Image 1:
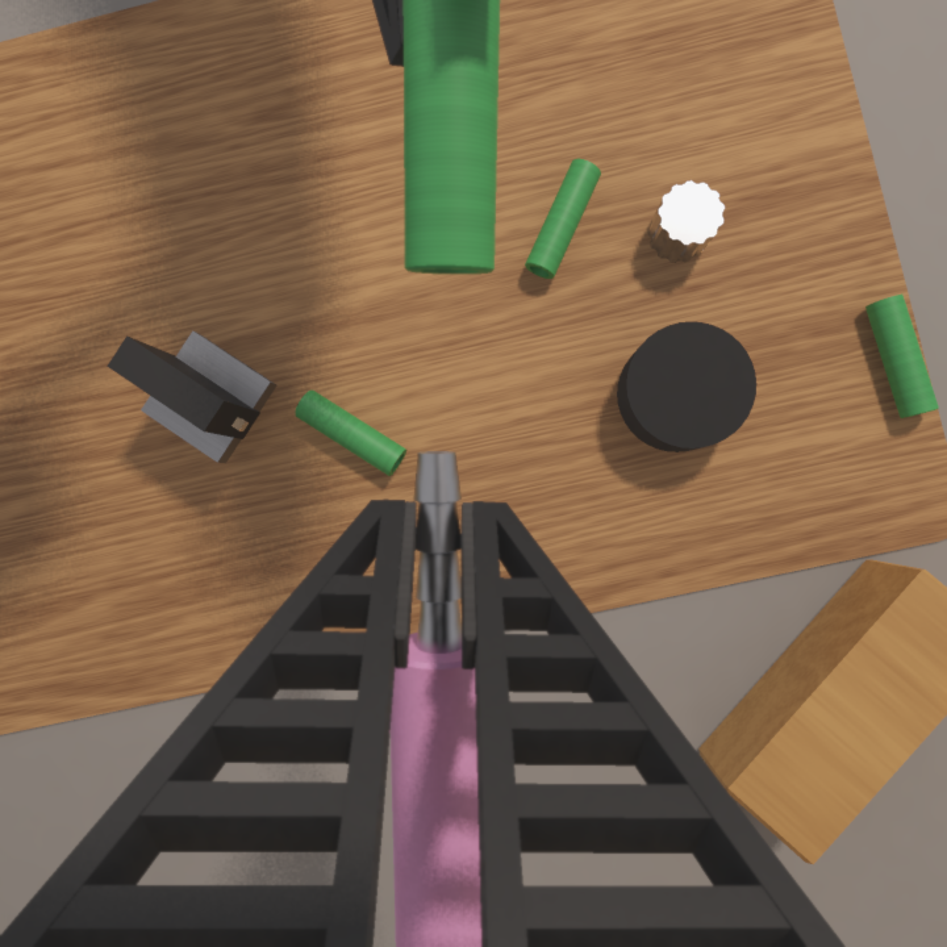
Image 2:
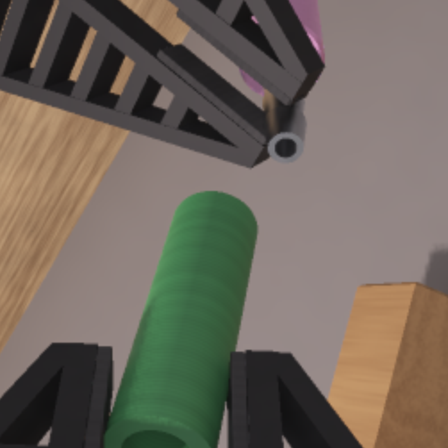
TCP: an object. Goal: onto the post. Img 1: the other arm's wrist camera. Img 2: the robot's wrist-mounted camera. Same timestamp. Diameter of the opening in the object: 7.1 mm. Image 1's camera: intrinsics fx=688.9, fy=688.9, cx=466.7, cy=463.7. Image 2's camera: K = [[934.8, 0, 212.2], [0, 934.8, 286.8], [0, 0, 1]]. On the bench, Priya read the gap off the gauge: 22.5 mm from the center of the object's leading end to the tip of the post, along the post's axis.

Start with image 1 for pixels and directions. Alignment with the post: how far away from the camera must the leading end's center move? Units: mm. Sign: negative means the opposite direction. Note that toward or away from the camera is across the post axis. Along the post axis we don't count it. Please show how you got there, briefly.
Image 1: leading end at (449, 271), post at (436, 452)
Image 2: leading end at (215, 226), post at (285, 148)
Let g be the gap along the axis, d the offset away from image 1's camera, and s the offset to the right in image 1
s ≈ 2.0 mm
In image 1 it looks 21.8 mm out along the axis: 1.0 g + 0.07 d = 21.8
In image 2 it looks -9.3 mm across the axis (right is positive): 0.86 d - 0.51 s = -9.3
Solving: g = 22.5 mm, d = -9.6 mm
Answer: 9.6
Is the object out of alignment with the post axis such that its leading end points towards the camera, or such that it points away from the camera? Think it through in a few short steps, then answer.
Leading end at (449, 271)
20 mm back along its center line: (451, 91)
If it were straight, that would be at (446, 98)
The difference has a component of 8.6 px towards the camera
At about 3.82 px/mm, that's 8.6 / 3.82 = 2.3 mm
Its tail end leans asin(2.3 / 20) = 7° that way, so its leading end points away from the camera
Answer: Away
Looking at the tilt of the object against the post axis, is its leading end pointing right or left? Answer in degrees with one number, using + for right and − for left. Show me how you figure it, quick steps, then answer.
Leading end at (449, 271)
20 mm back along its center line: (451, 91)
If it were straight, that would be at (446, 98)
The difference has a component of 4.1 px right
At about 8.59 px/mm, that's 4.1 / 8.59 = 0.5 mm
Its tail end leans asin(0.5 / 20) = 1° that way, so its leading end points left
Answer: -1
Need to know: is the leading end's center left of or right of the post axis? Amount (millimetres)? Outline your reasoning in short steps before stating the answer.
Leading end at (449, 271), post at (436, 452)
Gap along the axis ≈ 22.5 mm
Pushed straight on, it lands at (452, 457)
Its miss has a component of 15.7 px right
Scale that way ≈ 7.67 px/mm
Offset = 15.7 / 7.67 = 2.0 mm
Answer: Right, 2.0 mm
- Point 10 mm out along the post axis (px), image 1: (435, 379)
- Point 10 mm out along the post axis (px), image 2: (287, 186)
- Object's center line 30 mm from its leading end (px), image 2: (173, 394)
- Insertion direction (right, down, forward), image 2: [0.03, -0.64, 0.77]
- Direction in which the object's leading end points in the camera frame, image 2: [0.14, -0.62, 0.77]
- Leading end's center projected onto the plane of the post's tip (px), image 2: (220, 133)
